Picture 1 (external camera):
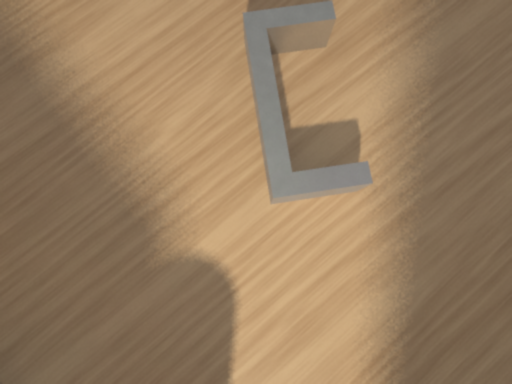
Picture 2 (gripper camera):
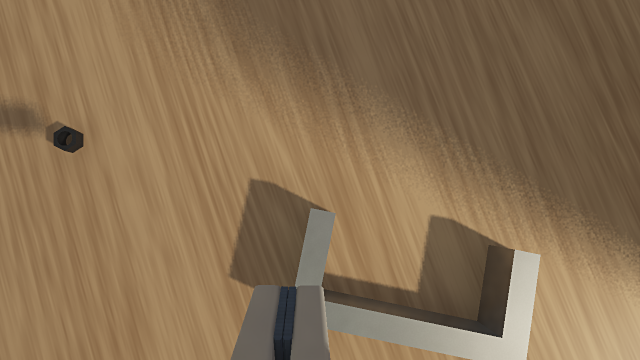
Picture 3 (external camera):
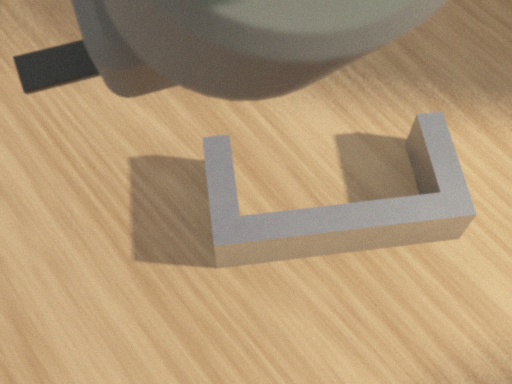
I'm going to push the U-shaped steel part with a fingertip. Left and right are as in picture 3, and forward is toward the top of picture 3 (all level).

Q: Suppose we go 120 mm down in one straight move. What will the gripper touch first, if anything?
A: The U-shaped steel part
